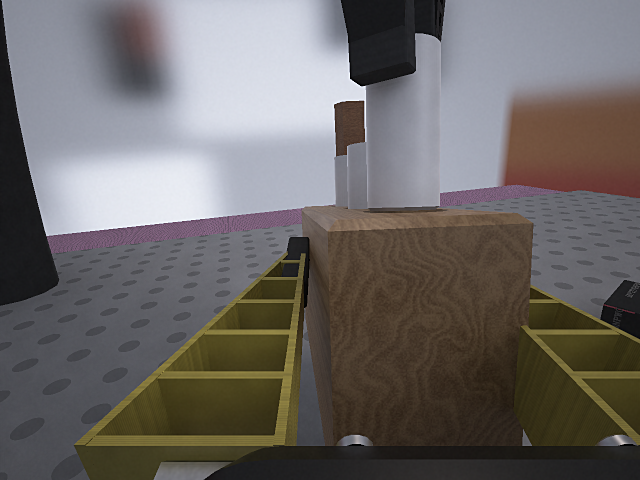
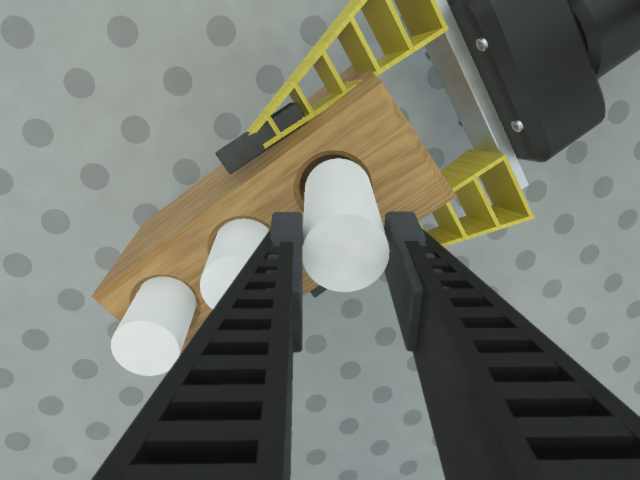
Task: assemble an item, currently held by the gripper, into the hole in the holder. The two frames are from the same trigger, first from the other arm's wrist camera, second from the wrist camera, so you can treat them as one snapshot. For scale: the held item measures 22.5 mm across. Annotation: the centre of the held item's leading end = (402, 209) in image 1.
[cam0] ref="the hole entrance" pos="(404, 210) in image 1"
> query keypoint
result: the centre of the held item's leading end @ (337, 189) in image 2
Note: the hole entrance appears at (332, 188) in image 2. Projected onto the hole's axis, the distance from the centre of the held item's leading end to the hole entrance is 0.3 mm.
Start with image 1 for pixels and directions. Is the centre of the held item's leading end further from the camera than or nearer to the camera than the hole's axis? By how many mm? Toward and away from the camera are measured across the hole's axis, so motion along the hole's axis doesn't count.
Nearer, 1.5 mm

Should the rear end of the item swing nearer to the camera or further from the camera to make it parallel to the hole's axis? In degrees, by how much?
Nearer, 1°
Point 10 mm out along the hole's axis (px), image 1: (404, 179)
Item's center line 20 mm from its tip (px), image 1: (402, 146)
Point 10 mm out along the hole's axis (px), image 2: (334, 199)
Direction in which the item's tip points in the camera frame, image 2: [0.01, -0.43, 0.90]
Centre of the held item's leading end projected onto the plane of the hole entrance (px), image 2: (337, 189)
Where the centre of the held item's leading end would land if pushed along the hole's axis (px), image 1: (402, 211)

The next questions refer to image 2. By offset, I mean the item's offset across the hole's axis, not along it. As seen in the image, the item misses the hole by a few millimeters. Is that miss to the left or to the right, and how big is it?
To the right, 1.6 mm

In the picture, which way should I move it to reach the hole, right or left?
left

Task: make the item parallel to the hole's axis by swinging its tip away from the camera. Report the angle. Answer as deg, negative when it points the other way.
0
